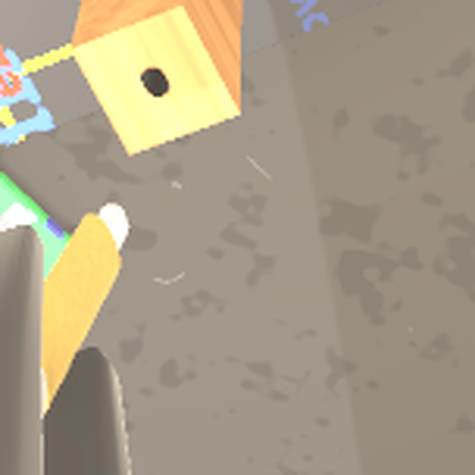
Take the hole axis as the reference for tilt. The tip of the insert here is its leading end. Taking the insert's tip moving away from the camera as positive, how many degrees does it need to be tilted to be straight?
-12°
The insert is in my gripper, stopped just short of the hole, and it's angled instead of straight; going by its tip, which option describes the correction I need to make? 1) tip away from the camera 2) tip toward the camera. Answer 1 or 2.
2
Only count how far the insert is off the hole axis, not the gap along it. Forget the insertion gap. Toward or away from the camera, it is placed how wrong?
Too much toward the camera
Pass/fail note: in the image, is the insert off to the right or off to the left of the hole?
Off to the left
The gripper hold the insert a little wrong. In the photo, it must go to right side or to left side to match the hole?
Right side
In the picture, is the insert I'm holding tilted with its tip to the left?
No
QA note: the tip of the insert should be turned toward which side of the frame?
Left
